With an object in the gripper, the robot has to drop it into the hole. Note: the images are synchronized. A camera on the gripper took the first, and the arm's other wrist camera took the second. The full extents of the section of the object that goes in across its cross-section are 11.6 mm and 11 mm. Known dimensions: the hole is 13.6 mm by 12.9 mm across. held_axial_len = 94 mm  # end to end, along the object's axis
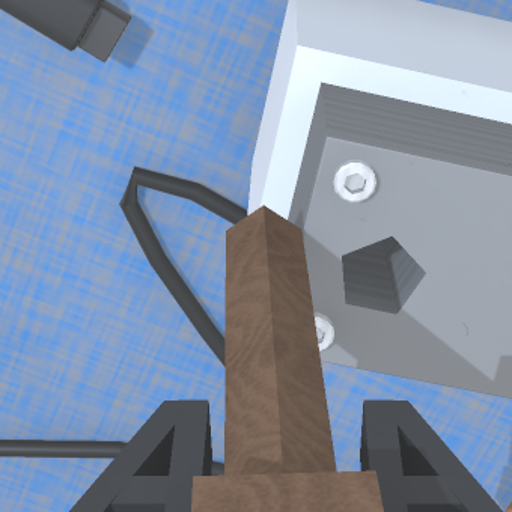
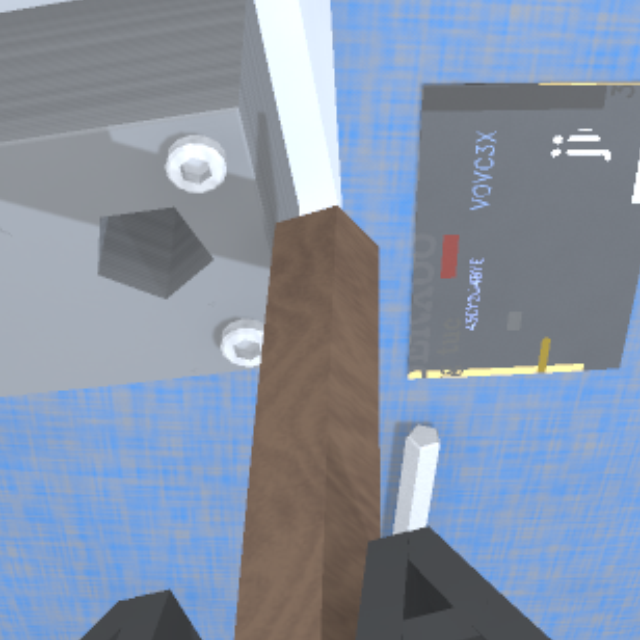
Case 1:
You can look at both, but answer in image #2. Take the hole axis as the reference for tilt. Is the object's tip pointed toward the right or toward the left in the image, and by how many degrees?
Toward the right, 3.7°

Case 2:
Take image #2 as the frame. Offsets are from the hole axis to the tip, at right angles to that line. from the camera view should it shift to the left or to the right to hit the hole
to the left

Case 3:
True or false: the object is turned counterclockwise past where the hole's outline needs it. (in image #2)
True

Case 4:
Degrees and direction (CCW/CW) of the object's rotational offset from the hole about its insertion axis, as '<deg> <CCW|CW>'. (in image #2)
12.7 CCW

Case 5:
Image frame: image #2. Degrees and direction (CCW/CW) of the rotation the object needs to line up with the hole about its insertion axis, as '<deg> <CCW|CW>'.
12.7 CW
